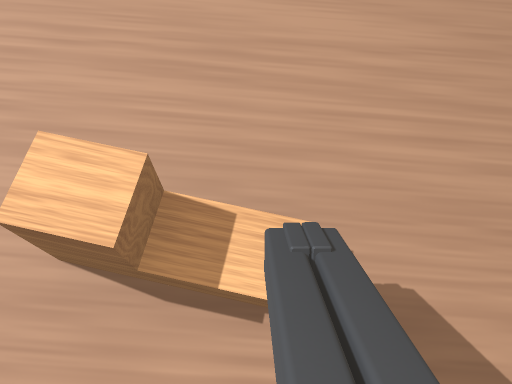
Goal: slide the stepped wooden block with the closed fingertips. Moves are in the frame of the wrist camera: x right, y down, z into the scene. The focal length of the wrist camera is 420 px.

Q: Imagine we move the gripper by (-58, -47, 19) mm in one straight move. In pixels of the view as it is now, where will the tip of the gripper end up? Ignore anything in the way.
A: (138, 114)

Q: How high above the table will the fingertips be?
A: 32 mm

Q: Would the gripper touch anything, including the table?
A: Yes
